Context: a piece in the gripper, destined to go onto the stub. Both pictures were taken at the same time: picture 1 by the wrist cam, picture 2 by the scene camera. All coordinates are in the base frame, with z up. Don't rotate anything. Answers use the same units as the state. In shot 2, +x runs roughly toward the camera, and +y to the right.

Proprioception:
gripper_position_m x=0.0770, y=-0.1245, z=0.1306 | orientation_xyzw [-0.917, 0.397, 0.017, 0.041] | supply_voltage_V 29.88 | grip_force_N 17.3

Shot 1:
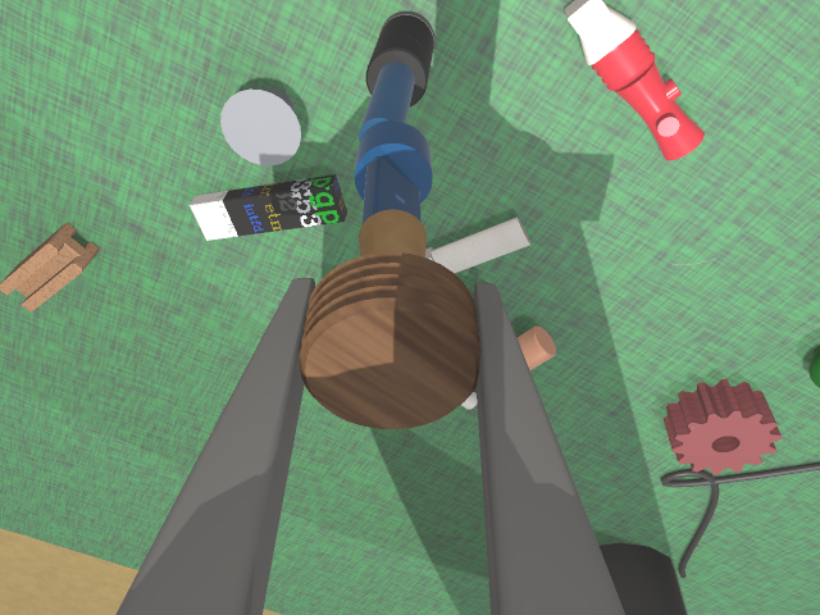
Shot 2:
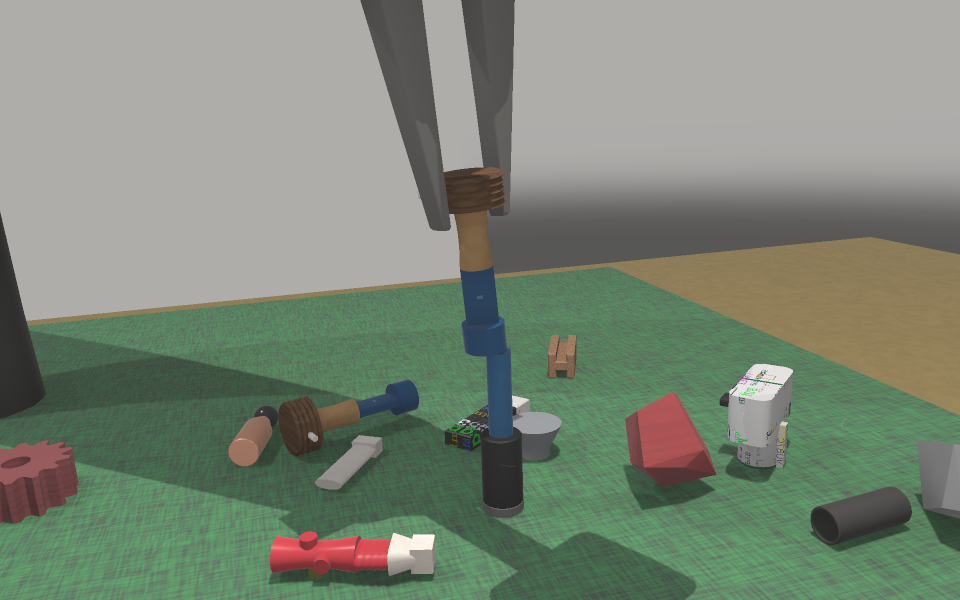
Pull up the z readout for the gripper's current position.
0.1306 m

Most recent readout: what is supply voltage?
29.88 V
